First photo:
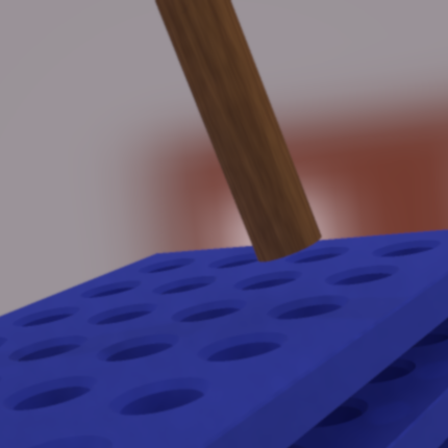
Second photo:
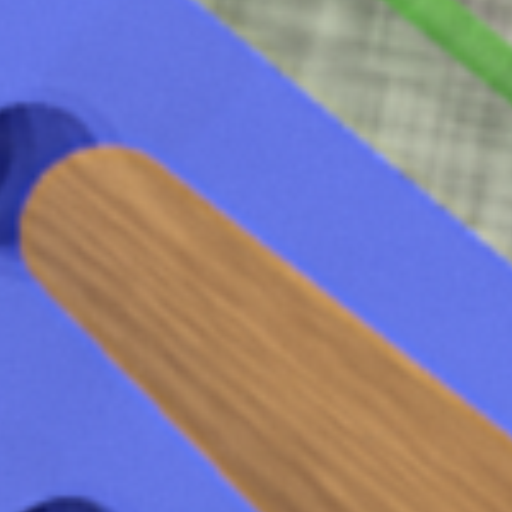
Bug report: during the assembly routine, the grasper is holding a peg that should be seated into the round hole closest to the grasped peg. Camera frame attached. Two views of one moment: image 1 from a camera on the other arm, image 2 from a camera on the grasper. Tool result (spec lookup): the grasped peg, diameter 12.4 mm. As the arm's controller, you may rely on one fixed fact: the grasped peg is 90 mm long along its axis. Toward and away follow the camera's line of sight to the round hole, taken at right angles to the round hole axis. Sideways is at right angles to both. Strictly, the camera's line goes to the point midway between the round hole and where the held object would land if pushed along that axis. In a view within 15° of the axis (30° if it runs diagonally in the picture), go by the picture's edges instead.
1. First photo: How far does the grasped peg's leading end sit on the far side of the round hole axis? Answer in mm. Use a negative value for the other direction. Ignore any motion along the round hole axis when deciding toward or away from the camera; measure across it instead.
-0.9
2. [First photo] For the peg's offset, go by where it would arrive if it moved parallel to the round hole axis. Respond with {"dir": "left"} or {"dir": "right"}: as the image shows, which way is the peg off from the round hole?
{"dir": "left"}
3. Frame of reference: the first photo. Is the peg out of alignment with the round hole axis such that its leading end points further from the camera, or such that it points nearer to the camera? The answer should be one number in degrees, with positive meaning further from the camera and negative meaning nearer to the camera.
1
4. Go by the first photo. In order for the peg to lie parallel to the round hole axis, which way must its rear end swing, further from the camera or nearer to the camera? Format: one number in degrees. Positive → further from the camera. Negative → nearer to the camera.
1
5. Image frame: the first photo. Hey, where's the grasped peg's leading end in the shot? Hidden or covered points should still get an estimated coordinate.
(289, 248)
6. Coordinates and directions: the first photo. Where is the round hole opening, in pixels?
(308, 306)
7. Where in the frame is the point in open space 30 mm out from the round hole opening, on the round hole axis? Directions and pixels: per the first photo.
(278, 146)
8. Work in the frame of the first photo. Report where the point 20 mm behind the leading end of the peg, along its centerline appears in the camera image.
(249, 145)
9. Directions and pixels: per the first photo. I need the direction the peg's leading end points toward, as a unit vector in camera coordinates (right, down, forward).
[0.37, 0.91, 0.16]
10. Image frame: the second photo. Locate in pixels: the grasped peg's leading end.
(101, 226)
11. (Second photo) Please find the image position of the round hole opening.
(34, 184)
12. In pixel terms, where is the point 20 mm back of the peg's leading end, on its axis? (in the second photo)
(219, 332)
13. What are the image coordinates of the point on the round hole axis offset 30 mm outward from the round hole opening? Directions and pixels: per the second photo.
(202, 250)
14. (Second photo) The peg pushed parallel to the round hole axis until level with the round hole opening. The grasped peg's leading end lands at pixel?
(43, 202)
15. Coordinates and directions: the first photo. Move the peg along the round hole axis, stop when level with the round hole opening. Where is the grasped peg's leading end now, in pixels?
(301, 309)
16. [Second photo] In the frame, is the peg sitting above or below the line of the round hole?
Below
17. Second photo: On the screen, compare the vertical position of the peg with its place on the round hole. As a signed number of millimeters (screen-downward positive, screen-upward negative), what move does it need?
-1.1 mm
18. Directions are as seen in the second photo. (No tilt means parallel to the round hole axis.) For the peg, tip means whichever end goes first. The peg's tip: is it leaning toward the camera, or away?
toward
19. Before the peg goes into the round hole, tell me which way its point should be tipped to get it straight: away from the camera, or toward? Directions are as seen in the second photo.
Away
